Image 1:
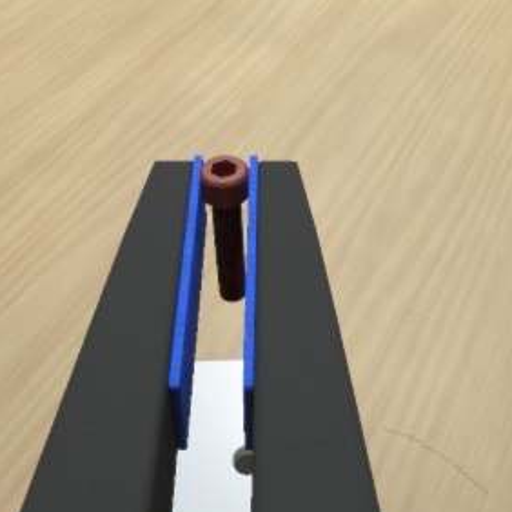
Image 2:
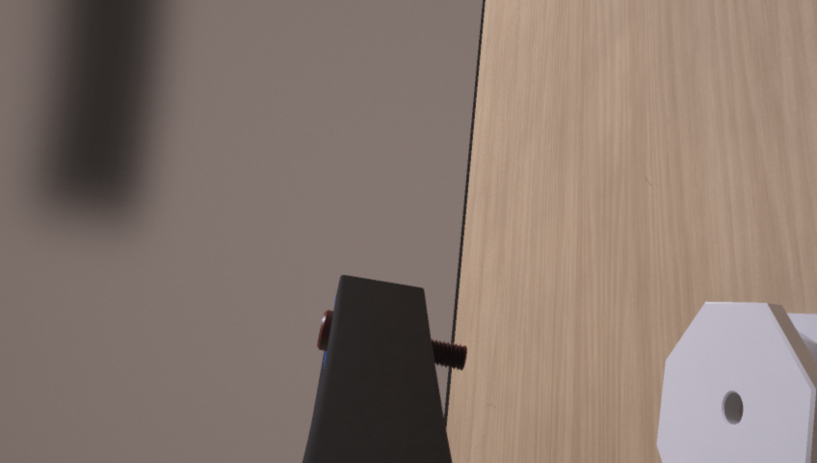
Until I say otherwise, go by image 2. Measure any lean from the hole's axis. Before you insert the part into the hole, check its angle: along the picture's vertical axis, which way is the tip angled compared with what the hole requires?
Down

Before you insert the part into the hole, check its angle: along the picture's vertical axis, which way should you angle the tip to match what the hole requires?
Up

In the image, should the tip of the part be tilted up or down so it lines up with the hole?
up

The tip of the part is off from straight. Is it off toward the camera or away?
toward

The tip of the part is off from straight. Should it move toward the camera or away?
away

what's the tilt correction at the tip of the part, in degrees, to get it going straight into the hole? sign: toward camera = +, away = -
-2°

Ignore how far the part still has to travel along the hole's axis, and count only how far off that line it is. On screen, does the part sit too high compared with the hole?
Yes

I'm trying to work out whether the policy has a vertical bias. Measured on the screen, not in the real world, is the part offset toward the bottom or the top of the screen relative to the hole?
Top

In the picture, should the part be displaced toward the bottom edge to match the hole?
Yes

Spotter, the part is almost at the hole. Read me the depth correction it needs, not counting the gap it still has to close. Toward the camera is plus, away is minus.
+1.3 mm

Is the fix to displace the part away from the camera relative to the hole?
No

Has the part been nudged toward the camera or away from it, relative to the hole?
Away from it
